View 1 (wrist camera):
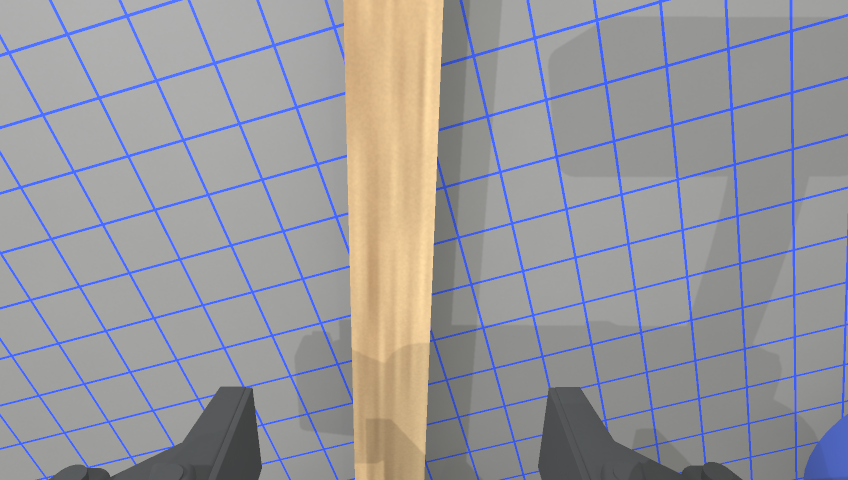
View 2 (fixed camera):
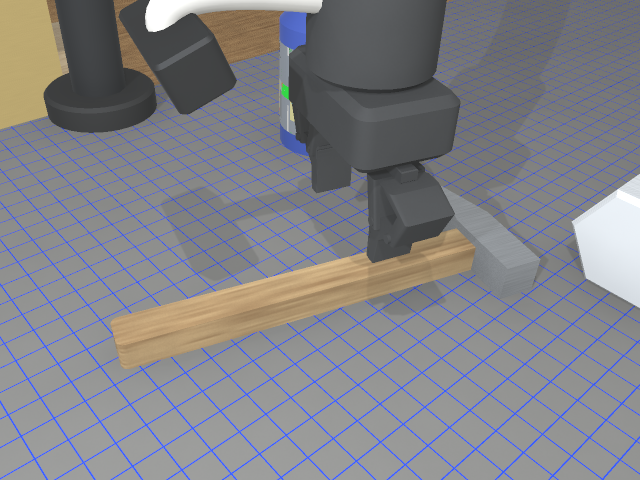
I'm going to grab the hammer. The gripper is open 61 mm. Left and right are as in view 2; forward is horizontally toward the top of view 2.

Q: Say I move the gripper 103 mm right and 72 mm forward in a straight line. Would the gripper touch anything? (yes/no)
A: no
